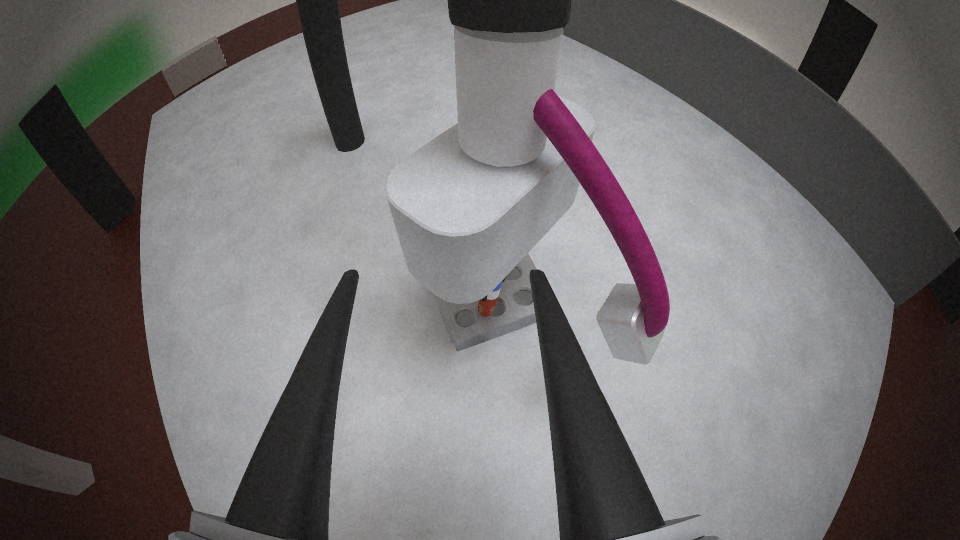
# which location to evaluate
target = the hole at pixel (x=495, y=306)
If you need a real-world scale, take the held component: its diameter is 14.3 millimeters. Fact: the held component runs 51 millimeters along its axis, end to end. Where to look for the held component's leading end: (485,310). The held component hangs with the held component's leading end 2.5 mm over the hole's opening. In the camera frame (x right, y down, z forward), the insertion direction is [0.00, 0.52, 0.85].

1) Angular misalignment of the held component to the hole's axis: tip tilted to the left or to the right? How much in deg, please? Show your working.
Tip at (485,310)
20 mm back along its center line: (489,296)
If it were straight, that would be at (486,299)
The difference has a component of 2.8 px to the right
At about 1.24 px/mm, that's 2.8 / 1.24 = 2.3 mm
Its tail end leans asin(2.3 / 20) = 7° that way, so its tip points to the left
Final answer: 7° left
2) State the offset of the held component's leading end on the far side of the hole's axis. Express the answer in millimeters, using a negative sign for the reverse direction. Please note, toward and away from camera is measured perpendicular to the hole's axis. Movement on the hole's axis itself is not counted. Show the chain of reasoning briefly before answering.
Tip at (485,310), hole at (495,306)
Gap along the axis ≈ 2.5 mm
Pushed straight in, it lands at (485,311)
Its miss has a component of 5.7 px nearer to the camera
Scale that way ≈ 1.05 px/mm
Offset = 5.7 / 1.05 = 5.4 mm
Final answer: -5.4
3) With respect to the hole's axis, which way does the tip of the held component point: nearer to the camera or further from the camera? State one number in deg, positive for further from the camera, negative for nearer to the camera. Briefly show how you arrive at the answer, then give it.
If it were straight, the held component would be seen about 25° from end-on
It's seen about 35° from end-on
Its tail end leans 35 - 25 = 10° further from the camera, so its tip points nearer to the camera
Final answer: -10
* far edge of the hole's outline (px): (495,298)
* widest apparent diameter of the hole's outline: 18 px
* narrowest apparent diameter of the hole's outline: 16 px
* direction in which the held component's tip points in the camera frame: [-0.13, 0.65, 0.75]
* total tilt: 12°
